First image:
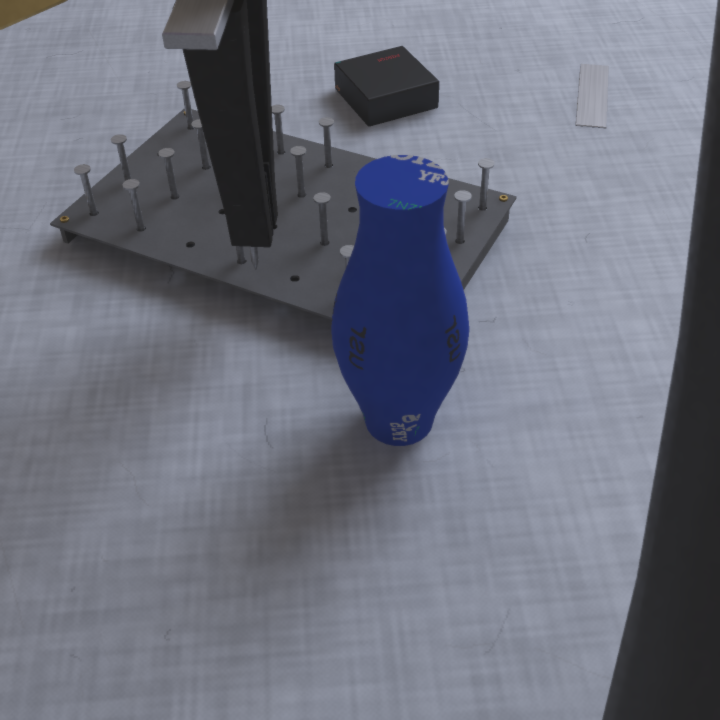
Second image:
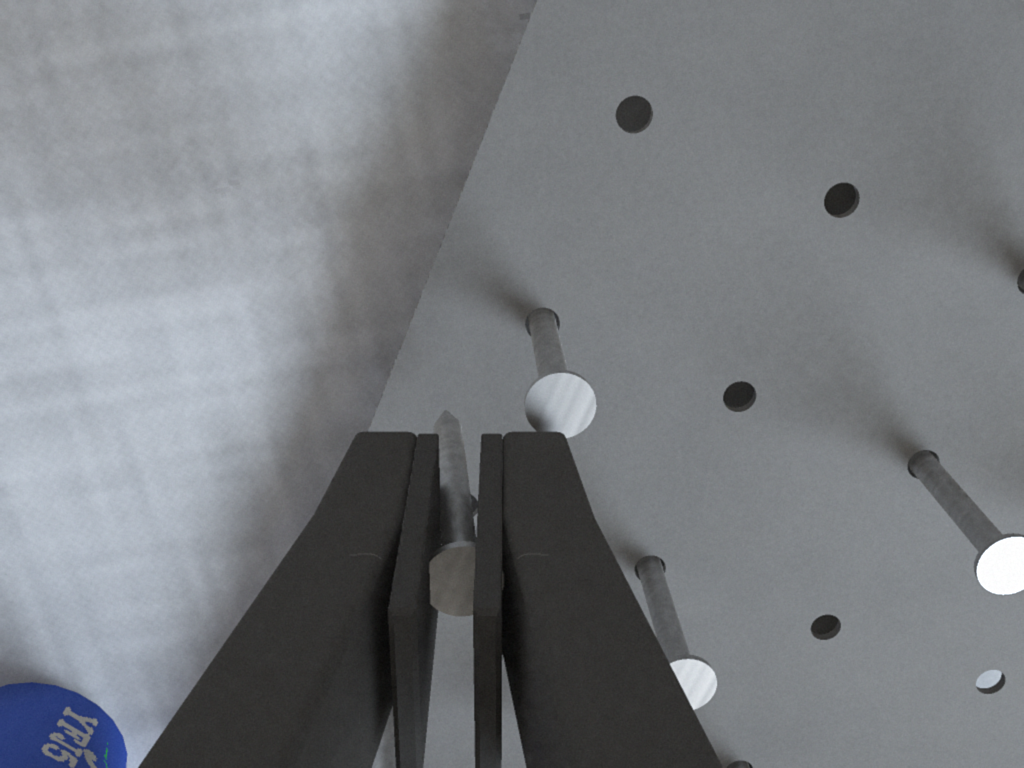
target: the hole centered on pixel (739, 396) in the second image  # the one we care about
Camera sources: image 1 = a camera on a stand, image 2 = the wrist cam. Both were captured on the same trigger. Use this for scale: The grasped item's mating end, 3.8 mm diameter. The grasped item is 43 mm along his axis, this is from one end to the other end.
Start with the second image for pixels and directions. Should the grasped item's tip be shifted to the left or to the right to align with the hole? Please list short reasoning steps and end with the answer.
Leading end at (445, 411), hole at (739, 396)
Gap along the axis ≈ 6.4 mm
Pushed straight in, it lands at (446, 393)
Its miss has a component of 280.8 px to the left
Scale that way ≈ 7.04 px/mm
Offset = 280.8 / 7.04 = 39.9 mm
Answer: right

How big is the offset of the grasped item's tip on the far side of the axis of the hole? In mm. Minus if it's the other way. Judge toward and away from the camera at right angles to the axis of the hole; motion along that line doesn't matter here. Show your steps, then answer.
The second image: leading end at (445, 411), hole at (739, 396)
The first image: leading end at (256, 269), hole at (272, 226)
Let g be the gap along the axis, d the offset away from the second image's camera, and s the offset to the right in the second image
s ≈ -39.9 mm
In the second image it looks -17.8 mm out along the axis: 0.46 g + 0.86 d + 0.24 s = -17.8
In the first image it looks -19.7 mm out along the axis: 0.79 g + 0.05 d + 0.61 s = -19.7
Solving: g = 6.7 mm, d = -13.1 mm
Answer: -13.1

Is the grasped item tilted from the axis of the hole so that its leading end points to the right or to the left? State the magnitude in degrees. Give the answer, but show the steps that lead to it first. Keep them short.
Leading end at (445, 411)
30 mm back along its center line: (456, 520)
If it were straight, that would be at (444, 521)
The difference has a component of 12.4 px to the right
At about 8.89 px/mm, that's 12.4 / 8.89 = 1.4 mm
Its tail end leans asin(1.4 / 30) = 3° that way, so its leading end points to the left
Answer: 3° left

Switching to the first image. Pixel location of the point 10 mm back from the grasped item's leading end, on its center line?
(254, 252)

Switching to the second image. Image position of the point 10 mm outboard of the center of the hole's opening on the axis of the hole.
(757, 426)

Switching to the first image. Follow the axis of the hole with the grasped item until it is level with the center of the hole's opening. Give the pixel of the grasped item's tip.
(257, 279)

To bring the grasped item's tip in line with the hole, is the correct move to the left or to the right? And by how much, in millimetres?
10.8 mm right

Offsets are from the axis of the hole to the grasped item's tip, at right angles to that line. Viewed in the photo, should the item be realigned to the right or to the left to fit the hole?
Right
